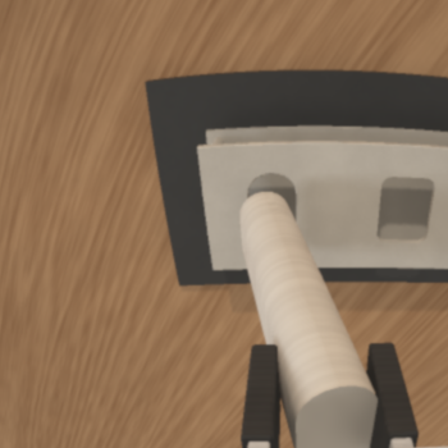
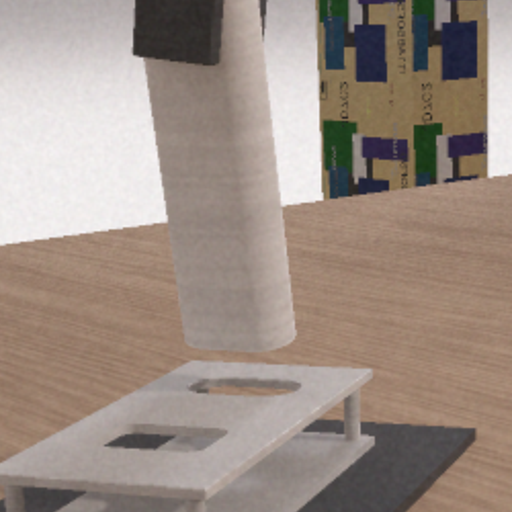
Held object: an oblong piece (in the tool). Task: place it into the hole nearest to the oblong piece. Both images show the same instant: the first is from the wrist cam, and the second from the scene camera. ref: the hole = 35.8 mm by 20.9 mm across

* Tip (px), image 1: [265, 230]
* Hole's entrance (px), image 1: [272, 210]
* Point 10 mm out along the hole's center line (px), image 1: [271, 221]
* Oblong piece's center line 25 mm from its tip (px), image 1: [276, 260]
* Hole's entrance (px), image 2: [243, 386]
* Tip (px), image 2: [239, 336]
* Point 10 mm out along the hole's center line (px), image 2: [242, 354]
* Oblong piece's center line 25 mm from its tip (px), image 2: [230, 260]
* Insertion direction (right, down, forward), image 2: [0.04, 0.96, 0.28]
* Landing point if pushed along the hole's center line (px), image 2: [242, 384]
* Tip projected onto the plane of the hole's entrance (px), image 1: [267, 213]

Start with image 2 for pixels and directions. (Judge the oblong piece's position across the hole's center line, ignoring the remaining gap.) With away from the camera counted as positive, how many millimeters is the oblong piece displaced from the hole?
3.0 mm

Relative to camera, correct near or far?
Near

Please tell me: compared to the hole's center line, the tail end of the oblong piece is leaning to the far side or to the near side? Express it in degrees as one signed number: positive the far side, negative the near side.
-11

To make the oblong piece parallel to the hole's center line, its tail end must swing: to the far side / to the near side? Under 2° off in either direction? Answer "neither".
Far side

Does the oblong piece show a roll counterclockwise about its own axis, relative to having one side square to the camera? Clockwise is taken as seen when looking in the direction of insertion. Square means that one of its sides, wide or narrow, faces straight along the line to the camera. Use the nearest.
No

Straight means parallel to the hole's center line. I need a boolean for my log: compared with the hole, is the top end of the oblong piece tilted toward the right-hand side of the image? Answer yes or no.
no

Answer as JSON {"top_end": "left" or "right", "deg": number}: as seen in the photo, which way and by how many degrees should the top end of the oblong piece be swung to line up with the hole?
{"top_end": "right", "deg": 4}

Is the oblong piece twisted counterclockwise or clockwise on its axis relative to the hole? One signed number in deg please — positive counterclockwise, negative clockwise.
0
